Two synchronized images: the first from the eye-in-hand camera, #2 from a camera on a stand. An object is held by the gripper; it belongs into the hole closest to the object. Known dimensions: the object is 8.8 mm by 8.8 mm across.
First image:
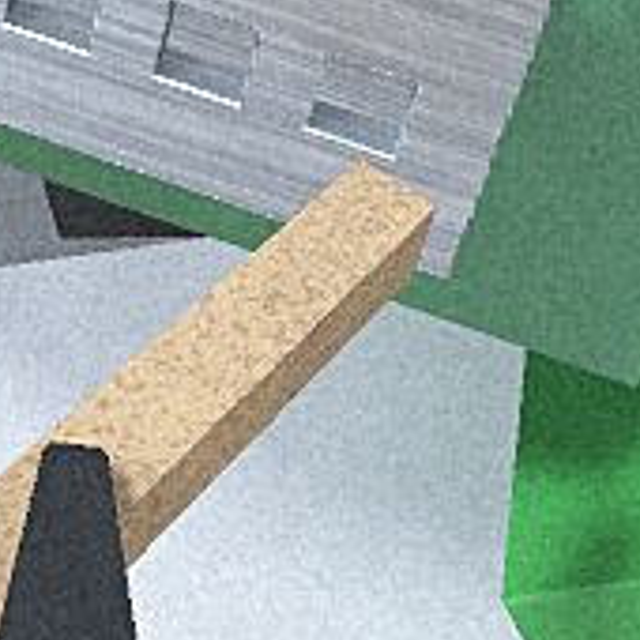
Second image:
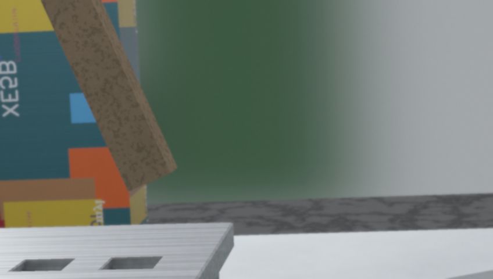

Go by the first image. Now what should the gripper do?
Swing the object's back end 22 degrees right and 2 degrees to the far side, pivoting on its tip. Move the object 5 mm left. Then slide it straight in.
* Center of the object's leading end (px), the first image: (387, 217)
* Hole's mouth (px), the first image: (361, 107)
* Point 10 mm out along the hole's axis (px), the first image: (346, 163)
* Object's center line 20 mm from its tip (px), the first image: (278, 319)
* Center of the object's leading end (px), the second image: (153, 179)
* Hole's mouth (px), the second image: (131, 262)
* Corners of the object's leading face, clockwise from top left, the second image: (128, 191), (137, 185), (177, 167), (170, 173)
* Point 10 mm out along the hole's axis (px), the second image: (128, 212)
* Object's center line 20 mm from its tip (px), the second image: (109, 84)
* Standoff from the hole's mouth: 16 mm
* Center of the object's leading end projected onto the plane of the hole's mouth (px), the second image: (158, 262)
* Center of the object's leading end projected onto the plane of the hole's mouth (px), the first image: (408, 121)
